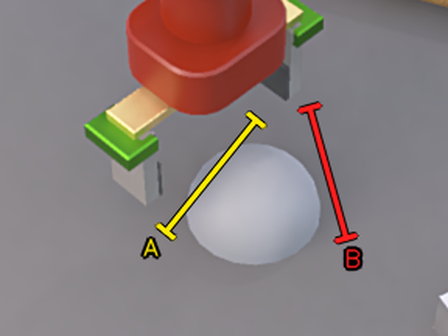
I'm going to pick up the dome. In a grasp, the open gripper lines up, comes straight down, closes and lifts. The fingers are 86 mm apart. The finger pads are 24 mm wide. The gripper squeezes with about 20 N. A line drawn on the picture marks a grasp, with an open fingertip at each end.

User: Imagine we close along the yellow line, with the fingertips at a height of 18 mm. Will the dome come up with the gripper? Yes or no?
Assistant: No
